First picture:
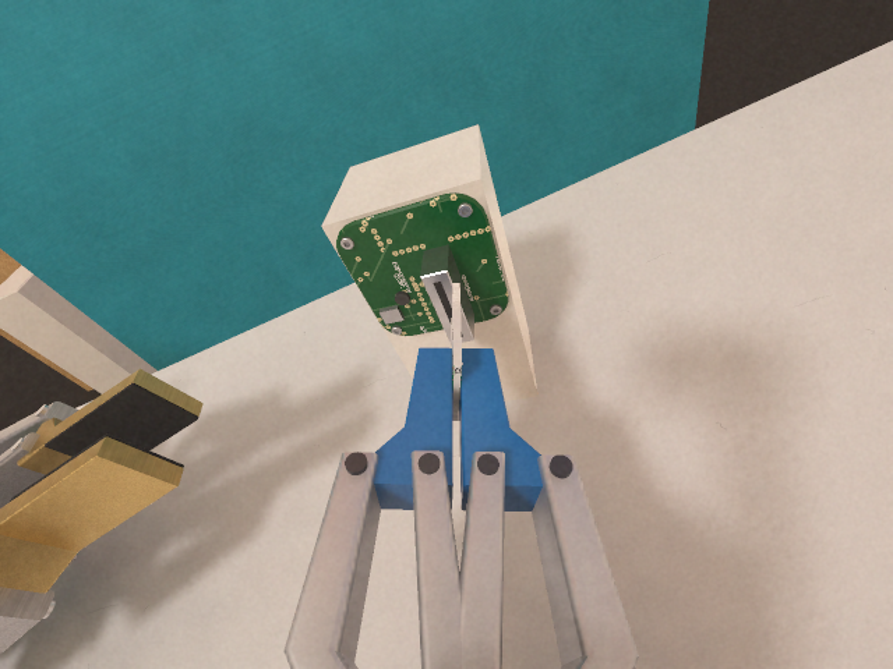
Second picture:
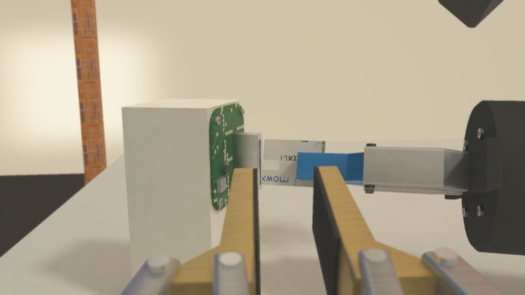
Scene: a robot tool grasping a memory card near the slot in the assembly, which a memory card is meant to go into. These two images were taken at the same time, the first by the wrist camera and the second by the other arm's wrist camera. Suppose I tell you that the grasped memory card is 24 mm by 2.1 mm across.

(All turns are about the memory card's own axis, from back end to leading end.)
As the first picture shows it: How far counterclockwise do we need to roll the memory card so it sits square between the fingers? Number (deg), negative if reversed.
0
